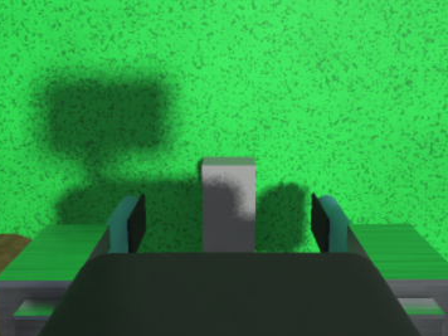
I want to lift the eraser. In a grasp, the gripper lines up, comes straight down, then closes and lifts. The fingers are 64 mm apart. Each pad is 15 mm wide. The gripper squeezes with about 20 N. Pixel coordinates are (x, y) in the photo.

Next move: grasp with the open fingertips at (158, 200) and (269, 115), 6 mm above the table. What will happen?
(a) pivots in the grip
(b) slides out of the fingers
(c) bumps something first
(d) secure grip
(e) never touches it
b
